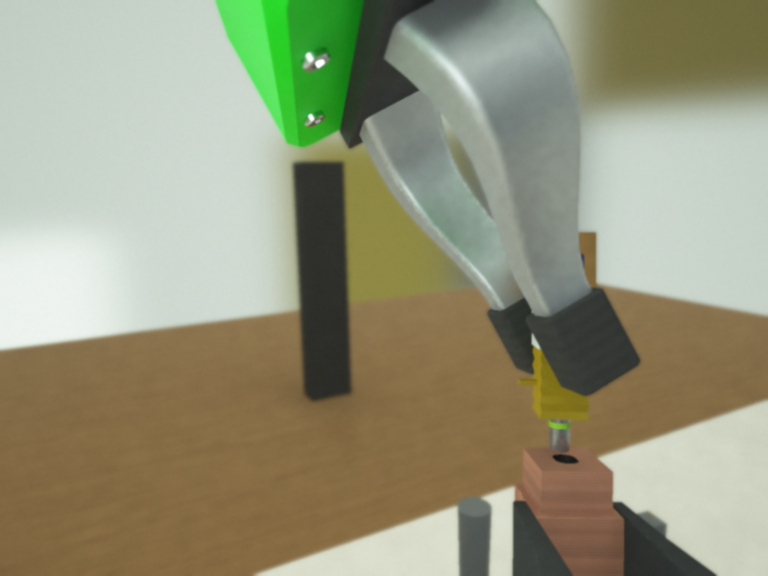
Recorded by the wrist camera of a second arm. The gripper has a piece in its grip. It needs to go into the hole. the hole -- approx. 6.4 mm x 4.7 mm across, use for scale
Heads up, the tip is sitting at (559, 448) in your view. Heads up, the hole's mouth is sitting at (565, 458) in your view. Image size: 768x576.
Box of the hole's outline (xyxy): [552, 454, 578, 463]
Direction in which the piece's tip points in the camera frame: [-0.01, 1.00, 0.01]
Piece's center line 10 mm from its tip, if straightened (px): (559, 400)
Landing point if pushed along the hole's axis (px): (558, 456)

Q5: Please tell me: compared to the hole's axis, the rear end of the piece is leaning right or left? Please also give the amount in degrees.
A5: 0 deg

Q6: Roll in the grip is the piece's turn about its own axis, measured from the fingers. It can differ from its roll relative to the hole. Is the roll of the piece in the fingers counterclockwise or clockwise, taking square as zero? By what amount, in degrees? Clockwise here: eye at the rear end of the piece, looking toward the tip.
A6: Clockwise, 14 deg

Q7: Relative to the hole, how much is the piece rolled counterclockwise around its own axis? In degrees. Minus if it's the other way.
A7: -6

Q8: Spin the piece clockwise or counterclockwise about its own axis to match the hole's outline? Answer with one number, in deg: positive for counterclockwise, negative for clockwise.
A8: 6

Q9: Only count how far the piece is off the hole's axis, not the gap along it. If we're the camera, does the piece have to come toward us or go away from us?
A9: toward us

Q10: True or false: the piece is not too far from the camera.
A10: False

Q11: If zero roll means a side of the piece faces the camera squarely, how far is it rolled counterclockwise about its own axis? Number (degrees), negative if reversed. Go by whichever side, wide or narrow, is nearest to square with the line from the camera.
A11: 10
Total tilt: 0 deg
